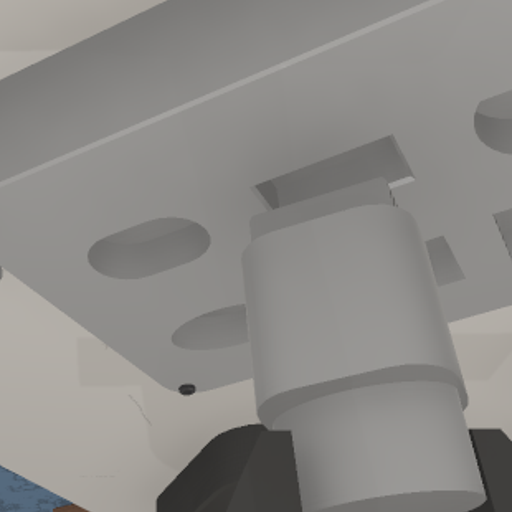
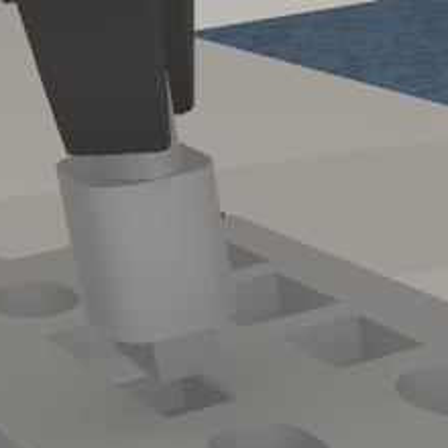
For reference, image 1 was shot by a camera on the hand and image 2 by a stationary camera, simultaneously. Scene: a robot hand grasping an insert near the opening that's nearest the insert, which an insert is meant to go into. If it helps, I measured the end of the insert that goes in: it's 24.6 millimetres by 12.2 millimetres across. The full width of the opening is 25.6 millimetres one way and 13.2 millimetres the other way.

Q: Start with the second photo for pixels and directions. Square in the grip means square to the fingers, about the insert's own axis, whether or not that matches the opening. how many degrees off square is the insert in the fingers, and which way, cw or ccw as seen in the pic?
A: 29° ccw

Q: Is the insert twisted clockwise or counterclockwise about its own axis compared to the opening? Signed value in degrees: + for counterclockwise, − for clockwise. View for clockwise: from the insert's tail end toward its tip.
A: -3

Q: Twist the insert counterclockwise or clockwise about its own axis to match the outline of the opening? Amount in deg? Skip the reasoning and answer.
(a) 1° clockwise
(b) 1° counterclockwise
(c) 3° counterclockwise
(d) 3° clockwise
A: c

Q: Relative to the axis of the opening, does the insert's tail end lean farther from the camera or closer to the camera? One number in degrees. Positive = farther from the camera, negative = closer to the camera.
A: -1

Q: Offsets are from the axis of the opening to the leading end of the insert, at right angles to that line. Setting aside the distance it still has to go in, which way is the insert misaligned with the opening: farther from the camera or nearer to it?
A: Nearer

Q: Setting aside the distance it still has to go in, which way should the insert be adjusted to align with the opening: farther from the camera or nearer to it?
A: Farther

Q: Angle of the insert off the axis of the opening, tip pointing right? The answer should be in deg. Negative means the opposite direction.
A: 1

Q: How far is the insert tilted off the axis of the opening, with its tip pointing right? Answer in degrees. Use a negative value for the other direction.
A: 1
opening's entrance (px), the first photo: [332, 183]
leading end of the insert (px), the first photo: [325, 214]
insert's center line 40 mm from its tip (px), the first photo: [366, 430]
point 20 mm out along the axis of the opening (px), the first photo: [353, 276]
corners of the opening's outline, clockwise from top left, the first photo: [254, 188], [389, 138], [411, 179], [282, 224]
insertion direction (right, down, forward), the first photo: [-0.05, -0.78, 0.63]
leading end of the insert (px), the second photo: [167, 358]
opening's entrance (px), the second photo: [174, 388]
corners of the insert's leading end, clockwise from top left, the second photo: [117, 349], [174, 334], [220, 367], [160, 384]
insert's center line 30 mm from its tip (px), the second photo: [139, 200]
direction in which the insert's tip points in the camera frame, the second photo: [0.09, 0.89, 0.44]
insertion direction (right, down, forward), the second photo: [0.08, 0.90, 0.42]
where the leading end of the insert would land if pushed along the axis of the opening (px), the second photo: [173, 393]
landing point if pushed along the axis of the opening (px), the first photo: [318, 184]

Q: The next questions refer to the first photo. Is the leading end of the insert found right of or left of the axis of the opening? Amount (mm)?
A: left, 2.5 mm
